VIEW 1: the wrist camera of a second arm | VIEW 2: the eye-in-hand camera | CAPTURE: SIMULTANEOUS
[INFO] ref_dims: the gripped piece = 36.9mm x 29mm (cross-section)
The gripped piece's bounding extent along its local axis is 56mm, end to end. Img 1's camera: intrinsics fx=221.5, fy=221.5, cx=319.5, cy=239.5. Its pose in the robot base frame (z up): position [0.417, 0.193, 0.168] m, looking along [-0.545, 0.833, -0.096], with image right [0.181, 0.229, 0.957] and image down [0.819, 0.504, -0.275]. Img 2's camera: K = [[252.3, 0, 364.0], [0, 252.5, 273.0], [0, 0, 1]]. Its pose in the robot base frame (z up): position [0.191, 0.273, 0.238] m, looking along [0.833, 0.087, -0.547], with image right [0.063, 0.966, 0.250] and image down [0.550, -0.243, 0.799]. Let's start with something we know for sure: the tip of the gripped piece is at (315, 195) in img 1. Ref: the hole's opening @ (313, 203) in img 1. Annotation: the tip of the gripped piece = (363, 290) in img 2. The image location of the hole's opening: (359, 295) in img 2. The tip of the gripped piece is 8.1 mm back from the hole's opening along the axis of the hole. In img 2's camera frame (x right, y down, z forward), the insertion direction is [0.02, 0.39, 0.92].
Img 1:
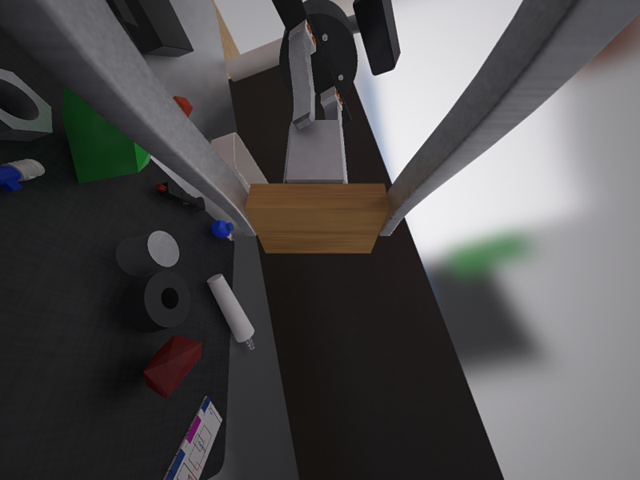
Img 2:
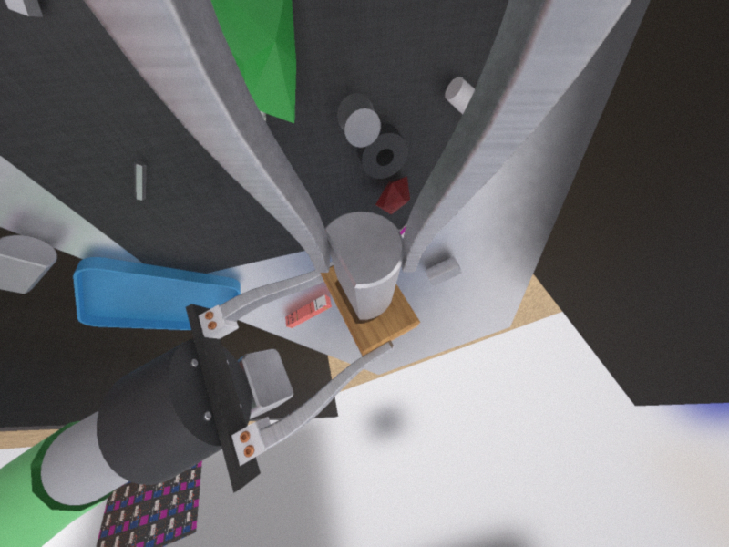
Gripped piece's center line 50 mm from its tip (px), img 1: (316, 139)
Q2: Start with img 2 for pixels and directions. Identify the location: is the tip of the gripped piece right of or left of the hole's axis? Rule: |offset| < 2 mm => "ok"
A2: Right
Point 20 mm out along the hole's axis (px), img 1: (313, 176)
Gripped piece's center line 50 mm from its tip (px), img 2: (360, 253)
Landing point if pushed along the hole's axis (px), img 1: (315, 206)
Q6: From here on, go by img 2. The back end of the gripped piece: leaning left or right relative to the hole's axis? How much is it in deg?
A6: 0.0°
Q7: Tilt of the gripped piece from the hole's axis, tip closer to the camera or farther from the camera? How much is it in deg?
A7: Closer, 0.2°
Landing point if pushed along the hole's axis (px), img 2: (363, 294)
